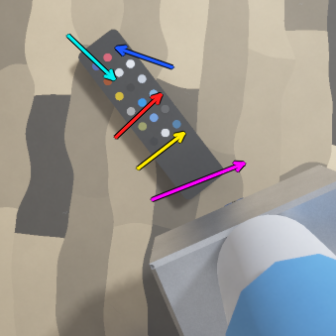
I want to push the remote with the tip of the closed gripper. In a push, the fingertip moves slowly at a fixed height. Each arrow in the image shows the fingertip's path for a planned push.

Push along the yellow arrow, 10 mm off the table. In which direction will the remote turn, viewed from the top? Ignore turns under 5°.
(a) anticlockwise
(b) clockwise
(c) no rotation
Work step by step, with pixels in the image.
The push goes from [138, 168] to [183, 133].
In the image, it goes mostly right.
The center of mass is at [151, 113].
The push's line passes below the center of mass.
Pushing right, below the center of mass, turns it counterclockwise.
Answer: a
